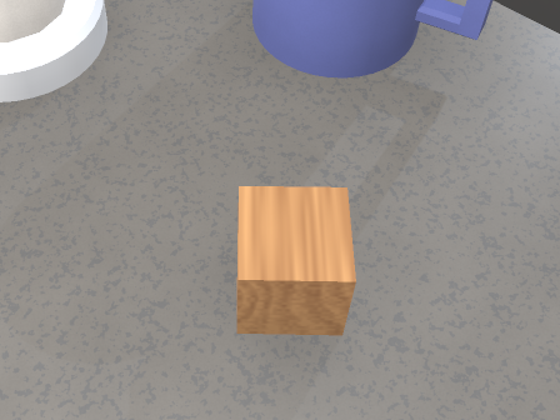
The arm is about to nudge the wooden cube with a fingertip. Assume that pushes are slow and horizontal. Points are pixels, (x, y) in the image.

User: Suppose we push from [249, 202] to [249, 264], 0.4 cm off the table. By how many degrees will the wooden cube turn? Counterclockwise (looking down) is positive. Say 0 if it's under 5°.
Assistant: 20
